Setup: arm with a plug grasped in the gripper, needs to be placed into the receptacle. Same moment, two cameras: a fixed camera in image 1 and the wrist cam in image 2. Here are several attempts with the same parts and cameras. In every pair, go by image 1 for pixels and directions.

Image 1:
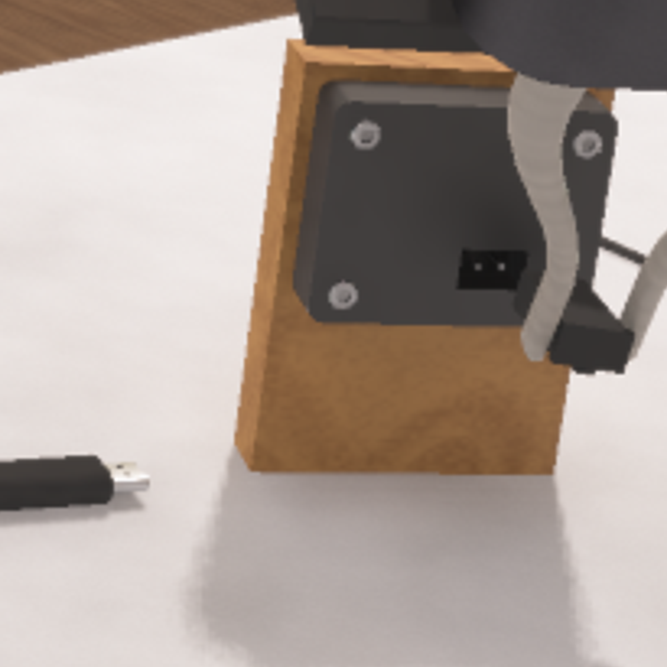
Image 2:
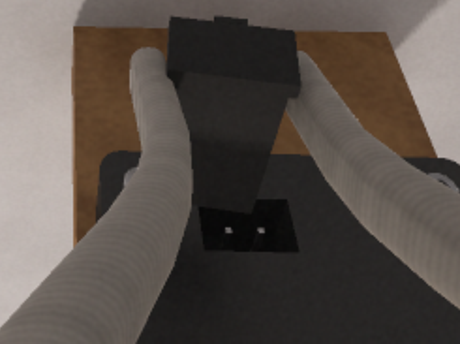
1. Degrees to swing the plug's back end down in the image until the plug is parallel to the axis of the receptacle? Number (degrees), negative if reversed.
0

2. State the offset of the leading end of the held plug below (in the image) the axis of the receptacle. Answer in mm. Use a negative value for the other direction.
1

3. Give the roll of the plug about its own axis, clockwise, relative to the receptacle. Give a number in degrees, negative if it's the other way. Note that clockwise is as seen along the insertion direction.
8

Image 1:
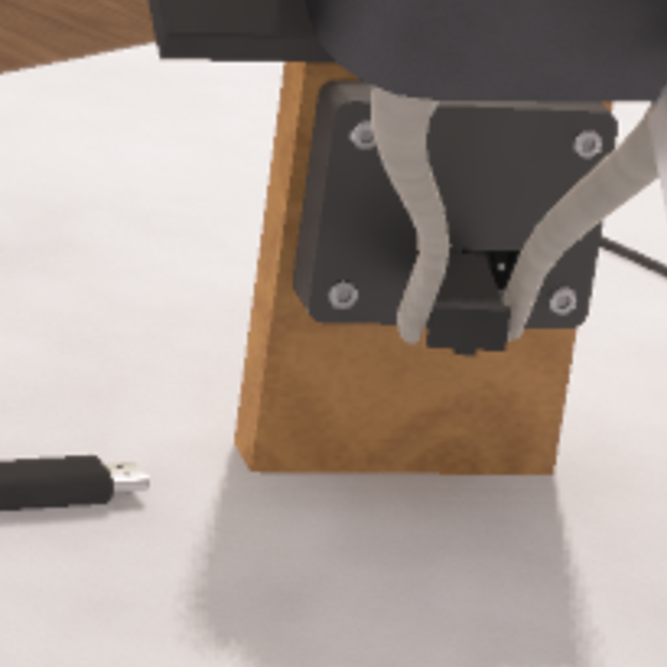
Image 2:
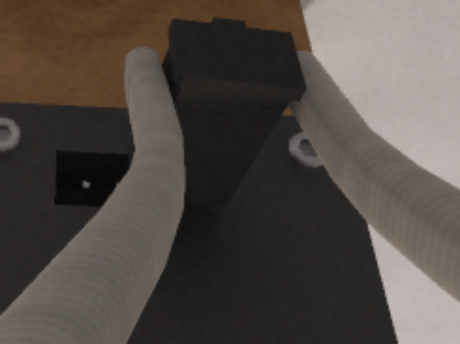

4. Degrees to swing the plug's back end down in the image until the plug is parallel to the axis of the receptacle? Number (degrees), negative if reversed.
0

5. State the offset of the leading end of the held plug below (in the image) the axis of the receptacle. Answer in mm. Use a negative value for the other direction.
-2

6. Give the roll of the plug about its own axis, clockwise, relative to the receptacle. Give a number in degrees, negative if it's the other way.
-2

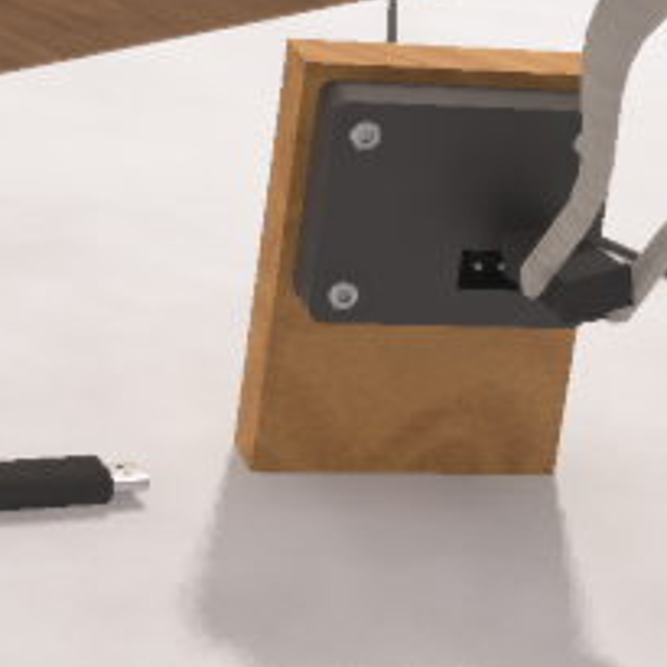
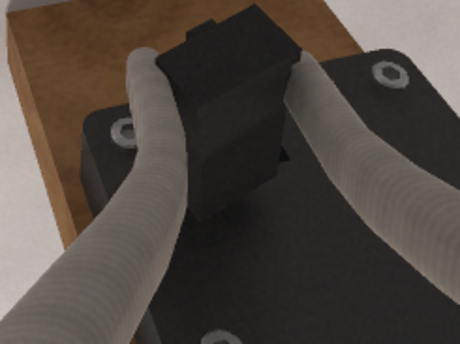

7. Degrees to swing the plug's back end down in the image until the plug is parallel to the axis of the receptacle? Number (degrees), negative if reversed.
2

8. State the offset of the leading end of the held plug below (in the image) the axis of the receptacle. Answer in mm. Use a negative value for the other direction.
-5

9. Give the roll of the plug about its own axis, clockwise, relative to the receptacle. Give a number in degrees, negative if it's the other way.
-13
